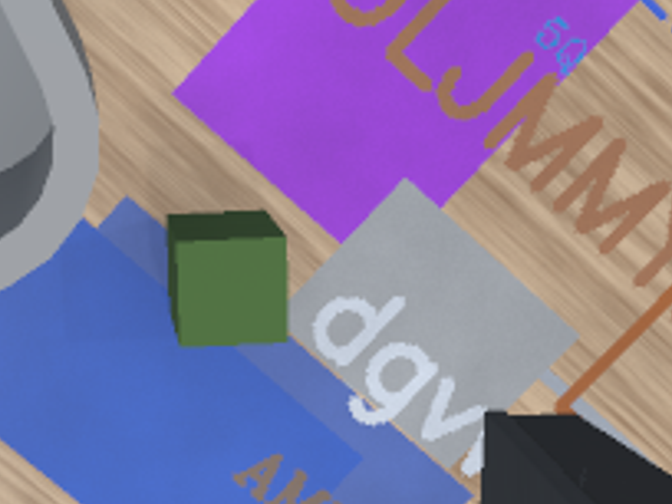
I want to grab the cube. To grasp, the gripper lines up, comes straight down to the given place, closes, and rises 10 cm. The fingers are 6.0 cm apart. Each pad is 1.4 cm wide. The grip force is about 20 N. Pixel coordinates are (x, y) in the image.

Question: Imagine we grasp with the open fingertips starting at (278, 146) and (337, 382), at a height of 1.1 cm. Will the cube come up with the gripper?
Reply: No.
